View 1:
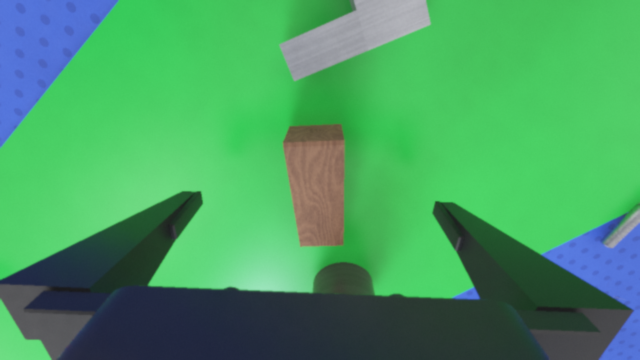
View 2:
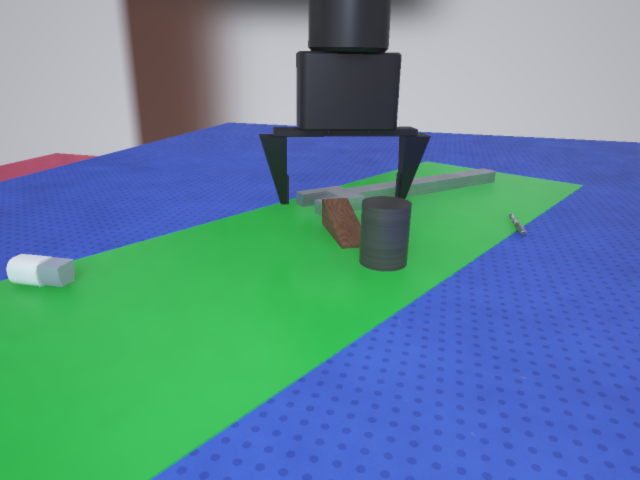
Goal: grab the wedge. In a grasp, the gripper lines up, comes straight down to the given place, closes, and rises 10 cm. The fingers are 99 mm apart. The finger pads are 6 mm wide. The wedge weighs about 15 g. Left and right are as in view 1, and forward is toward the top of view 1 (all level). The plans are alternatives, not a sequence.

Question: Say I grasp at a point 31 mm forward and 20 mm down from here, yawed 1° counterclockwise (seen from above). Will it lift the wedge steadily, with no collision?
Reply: No.

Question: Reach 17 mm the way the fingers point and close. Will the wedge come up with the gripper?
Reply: Yes.

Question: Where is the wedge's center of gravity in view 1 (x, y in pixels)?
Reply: (317, 181)

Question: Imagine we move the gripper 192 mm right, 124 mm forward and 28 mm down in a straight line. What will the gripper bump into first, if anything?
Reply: The wedge

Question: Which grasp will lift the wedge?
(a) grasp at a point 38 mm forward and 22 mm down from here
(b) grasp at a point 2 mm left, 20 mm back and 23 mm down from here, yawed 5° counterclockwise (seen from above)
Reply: (b)

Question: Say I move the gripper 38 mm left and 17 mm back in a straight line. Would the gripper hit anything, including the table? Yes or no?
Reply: No
